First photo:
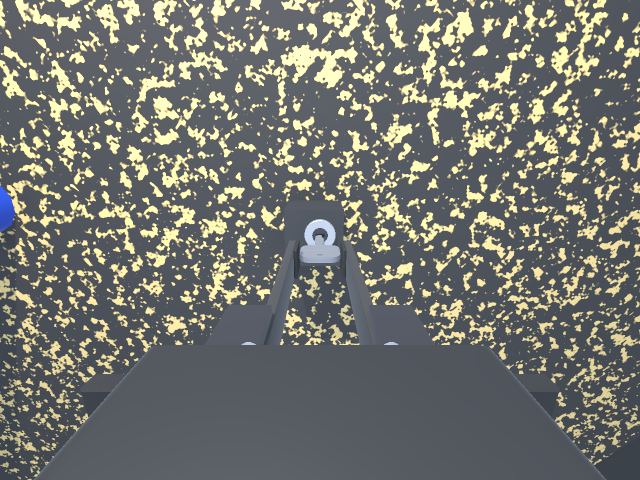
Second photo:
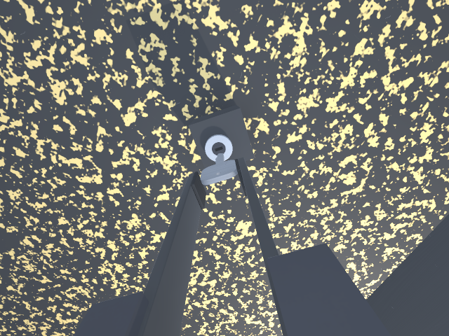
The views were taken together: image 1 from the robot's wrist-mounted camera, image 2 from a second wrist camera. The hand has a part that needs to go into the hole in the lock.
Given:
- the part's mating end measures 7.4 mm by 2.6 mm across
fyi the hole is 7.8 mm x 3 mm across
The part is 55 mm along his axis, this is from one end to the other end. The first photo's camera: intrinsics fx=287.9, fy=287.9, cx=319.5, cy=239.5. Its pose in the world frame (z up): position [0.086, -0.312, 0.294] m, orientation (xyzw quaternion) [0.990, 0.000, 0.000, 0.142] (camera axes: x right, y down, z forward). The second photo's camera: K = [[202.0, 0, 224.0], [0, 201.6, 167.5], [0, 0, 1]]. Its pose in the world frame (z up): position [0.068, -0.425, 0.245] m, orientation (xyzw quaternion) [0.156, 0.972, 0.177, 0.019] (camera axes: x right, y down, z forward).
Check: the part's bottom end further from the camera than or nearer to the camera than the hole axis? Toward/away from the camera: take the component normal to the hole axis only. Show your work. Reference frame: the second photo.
The second photo: tip at (219, 154), hole at (218, 149)
The first photo: tip at (320, 236), hole at (320, 235)
Let g be the gap along the axis, d the offset away from the second photo's camera, and s the offset to the right in the second photo
s ≈ 0.9 mm
In the second photo it looks 5.3 mm out along the axis: 0.26 g + 0.97 d - 0.01 s = 5.3
In the first photo it looks 0.9 mm out along the axis: 0.27 g - 0.91 d - 0.33 s = 0.9
Solving: g = 12.0 mm, d = 2.3 mm
Answer: further
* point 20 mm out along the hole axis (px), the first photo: (320, 242)
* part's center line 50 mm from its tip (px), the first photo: (320, 257)
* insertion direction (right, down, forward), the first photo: [0.00, -0.28, 0.96]
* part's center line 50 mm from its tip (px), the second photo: (219, 176)
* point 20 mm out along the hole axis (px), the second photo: (218, 155)
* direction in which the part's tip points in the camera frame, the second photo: [-0.02, -0.35, 0.94]
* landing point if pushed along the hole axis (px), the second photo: (219, 151)
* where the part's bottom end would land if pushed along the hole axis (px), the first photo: (320, 232)
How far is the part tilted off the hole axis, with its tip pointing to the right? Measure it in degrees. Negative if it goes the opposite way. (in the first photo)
0
